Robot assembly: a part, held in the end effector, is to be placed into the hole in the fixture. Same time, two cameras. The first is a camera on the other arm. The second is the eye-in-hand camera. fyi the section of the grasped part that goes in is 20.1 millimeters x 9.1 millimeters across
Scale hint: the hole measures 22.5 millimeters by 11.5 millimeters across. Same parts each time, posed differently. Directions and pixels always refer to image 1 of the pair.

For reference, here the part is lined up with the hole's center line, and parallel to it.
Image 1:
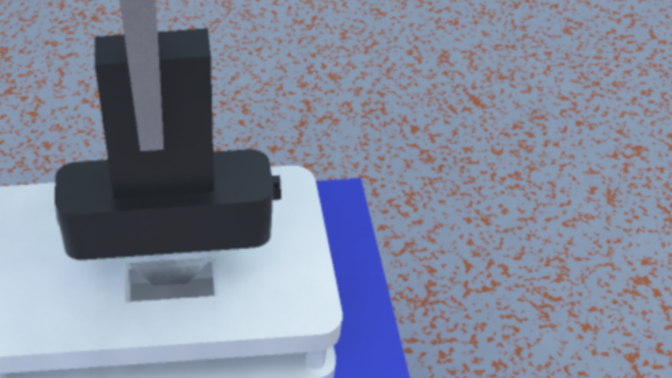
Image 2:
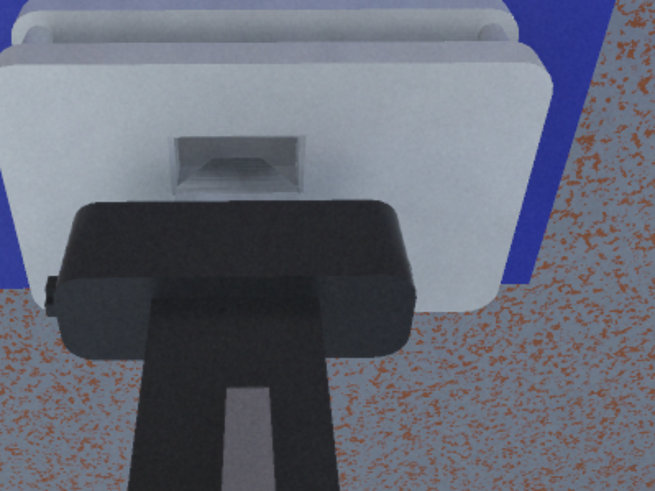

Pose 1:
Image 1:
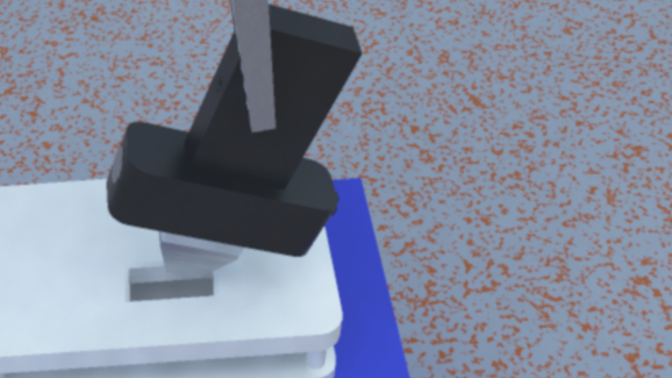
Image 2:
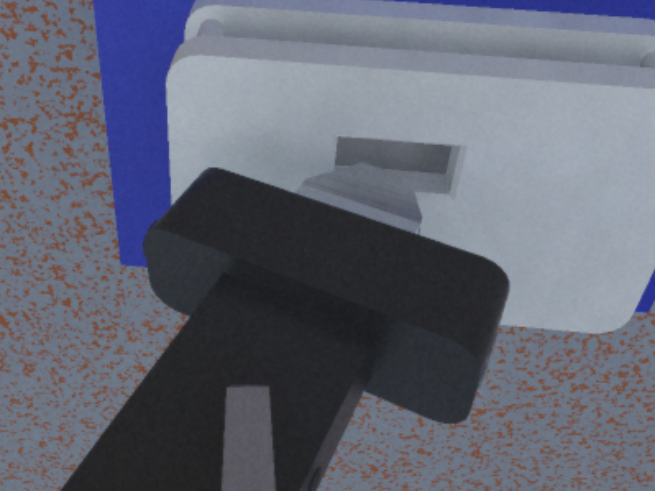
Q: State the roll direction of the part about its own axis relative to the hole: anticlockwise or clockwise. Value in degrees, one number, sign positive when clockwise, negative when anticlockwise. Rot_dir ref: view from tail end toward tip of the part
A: -2

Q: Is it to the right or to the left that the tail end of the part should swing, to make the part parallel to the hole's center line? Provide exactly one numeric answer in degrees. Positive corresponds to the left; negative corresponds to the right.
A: 22

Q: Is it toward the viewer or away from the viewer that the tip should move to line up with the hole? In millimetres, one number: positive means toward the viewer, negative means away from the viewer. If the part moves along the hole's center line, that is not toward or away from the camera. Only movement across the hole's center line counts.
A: -5

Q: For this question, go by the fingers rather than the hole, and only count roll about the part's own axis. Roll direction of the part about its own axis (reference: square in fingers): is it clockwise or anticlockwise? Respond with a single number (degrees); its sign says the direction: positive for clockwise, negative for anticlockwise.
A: 0

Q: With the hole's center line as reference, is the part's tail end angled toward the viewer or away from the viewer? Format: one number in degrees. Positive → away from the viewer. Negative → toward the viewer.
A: 2
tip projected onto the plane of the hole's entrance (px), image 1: [183, 292]
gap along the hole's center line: 9 mm

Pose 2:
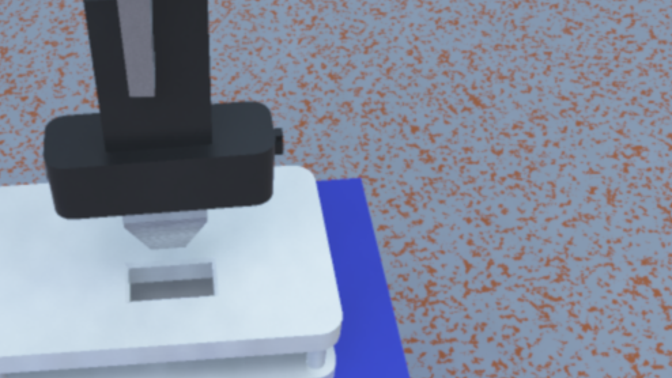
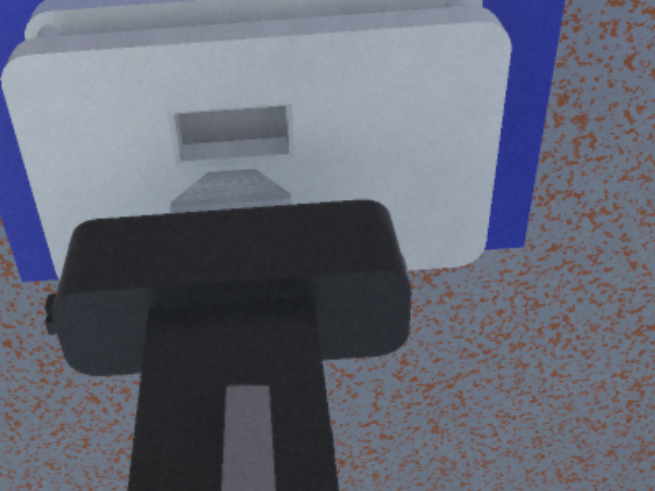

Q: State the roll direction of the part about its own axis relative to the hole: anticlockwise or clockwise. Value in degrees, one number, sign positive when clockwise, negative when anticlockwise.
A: 0

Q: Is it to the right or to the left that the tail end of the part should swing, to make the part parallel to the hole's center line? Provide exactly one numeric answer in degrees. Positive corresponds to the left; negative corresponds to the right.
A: 0

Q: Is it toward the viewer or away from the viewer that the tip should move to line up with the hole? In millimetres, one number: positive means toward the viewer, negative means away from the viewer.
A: -1

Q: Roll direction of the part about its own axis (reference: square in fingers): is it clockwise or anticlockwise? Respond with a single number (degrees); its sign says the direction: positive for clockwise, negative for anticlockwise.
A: -4

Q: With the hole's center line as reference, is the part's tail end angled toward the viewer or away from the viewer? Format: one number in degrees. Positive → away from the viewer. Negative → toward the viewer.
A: 0
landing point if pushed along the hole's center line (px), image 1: [170, 281]
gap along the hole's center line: 15 mm

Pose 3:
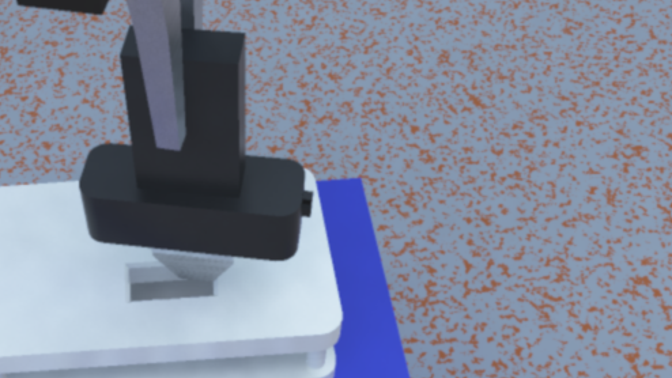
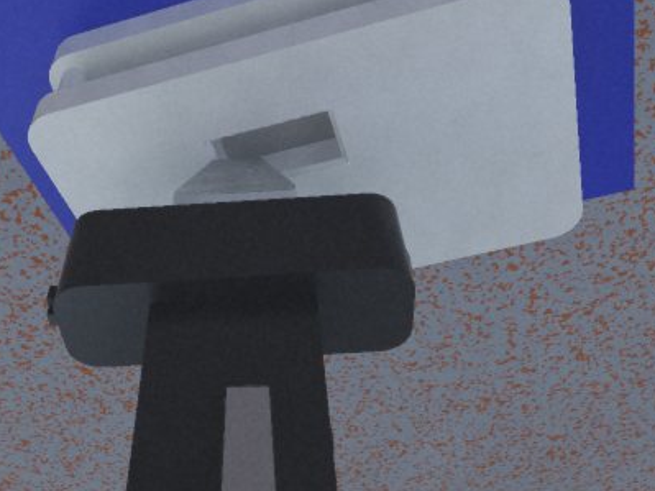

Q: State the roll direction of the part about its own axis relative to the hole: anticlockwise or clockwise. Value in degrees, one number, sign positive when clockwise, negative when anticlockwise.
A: 14

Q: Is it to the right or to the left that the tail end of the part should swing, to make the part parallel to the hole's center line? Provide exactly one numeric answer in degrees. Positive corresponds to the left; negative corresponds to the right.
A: -1

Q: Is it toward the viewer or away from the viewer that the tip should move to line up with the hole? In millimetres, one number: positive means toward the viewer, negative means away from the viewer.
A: -3

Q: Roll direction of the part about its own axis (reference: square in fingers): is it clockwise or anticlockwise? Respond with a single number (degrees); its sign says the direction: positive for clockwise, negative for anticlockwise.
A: -4

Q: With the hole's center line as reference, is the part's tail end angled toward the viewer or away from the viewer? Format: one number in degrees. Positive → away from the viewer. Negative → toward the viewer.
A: -3
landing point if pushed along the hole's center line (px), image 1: [198, 285]
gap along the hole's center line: 4 mm

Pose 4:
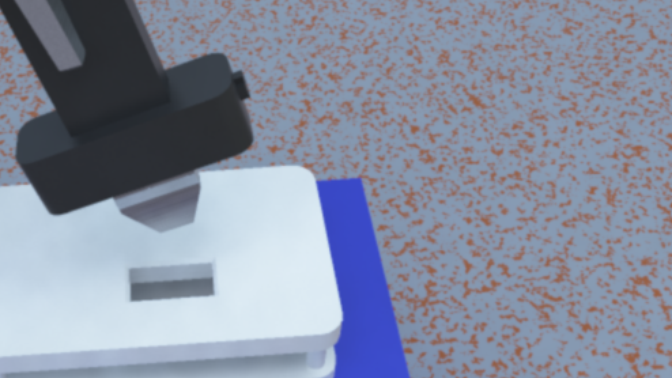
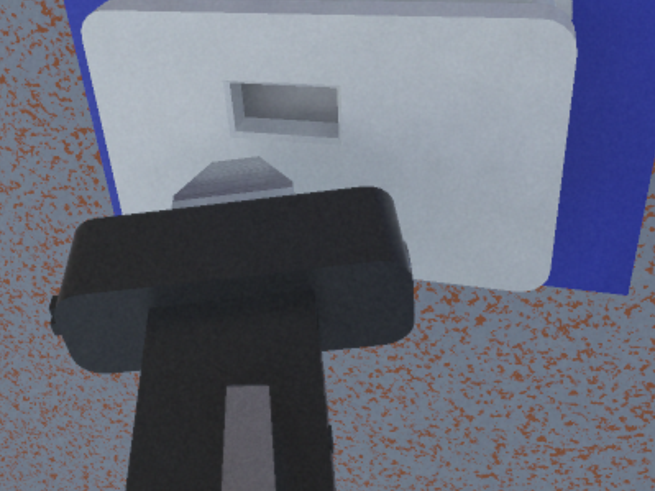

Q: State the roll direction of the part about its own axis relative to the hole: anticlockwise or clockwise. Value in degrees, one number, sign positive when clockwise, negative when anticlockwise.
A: -2

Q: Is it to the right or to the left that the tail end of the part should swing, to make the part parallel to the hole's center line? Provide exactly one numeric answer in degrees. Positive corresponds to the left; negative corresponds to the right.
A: -17

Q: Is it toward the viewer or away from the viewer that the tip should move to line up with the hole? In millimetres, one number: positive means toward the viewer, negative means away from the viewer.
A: 0

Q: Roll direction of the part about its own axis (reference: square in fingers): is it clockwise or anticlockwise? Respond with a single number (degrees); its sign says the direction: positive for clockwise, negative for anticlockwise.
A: -8

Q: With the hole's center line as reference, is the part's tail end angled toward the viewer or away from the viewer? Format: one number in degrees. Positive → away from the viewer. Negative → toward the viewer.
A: 6
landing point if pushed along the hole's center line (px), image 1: [180, 279]
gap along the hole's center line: 22 mm
